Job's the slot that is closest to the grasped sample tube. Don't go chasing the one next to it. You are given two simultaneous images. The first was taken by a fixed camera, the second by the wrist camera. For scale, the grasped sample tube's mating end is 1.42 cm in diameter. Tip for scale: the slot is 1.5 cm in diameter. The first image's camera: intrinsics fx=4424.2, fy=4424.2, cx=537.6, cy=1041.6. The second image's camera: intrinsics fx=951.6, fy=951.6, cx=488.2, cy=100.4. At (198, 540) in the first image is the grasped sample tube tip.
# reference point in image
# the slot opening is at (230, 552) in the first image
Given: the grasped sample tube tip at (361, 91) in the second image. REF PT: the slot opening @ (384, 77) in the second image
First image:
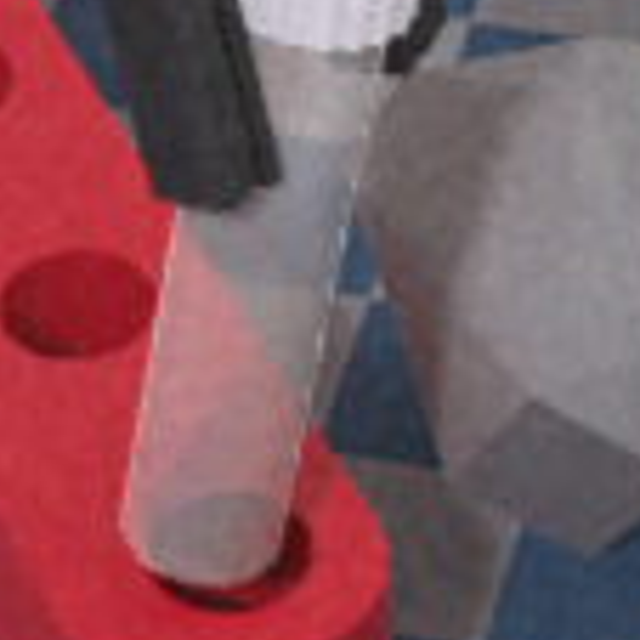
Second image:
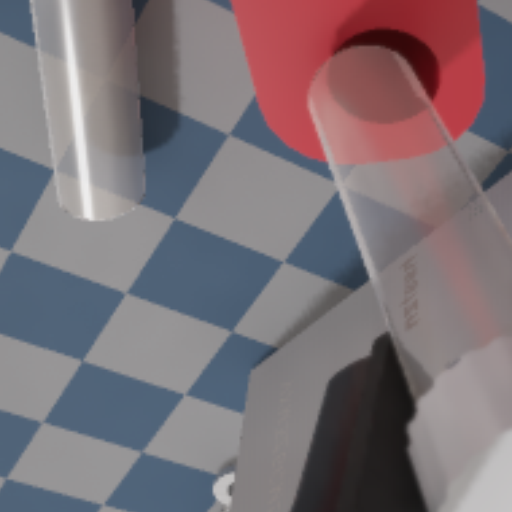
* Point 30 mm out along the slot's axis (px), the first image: (211, 301)
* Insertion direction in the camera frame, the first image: [0.00, 0.61, 0.79]
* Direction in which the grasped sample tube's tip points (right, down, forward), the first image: [-0.21, 0.71, 0.68]
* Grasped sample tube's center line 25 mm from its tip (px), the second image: (412, 199)
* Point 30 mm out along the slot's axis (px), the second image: (383, 230)
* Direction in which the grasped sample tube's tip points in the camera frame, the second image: [-0.33, -0.48, 0.81]
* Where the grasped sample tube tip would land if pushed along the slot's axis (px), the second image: (361, 79)
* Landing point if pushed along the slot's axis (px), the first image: (200, 562)
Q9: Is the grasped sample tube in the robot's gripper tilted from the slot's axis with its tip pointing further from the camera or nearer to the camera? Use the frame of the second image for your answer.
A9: Further
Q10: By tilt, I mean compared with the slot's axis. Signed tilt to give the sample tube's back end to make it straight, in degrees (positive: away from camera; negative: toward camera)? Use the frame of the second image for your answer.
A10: +5°
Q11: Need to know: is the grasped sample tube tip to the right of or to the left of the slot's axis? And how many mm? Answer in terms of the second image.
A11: 2.9 mm left
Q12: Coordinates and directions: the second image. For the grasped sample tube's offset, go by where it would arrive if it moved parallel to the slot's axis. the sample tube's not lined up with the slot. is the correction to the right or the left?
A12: to the right
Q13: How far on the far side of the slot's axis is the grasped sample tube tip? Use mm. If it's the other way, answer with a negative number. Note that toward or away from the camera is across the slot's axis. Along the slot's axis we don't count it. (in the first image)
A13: -1.0
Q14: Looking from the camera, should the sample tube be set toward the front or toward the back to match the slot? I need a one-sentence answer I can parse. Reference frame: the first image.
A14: It should be set toward the back.
